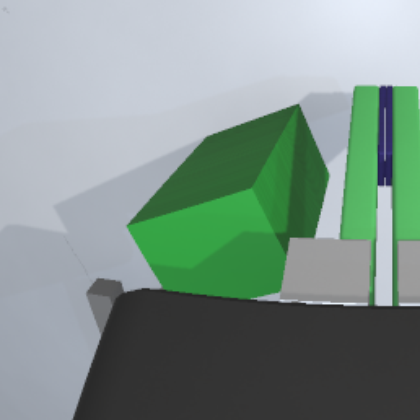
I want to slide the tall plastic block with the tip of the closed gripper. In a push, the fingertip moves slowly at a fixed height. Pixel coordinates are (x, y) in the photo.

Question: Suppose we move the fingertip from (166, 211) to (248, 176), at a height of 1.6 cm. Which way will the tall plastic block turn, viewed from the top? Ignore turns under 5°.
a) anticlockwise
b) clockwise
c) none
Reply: c

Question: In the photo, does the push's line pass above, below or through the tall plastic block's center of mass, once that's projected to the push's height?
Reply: Through it
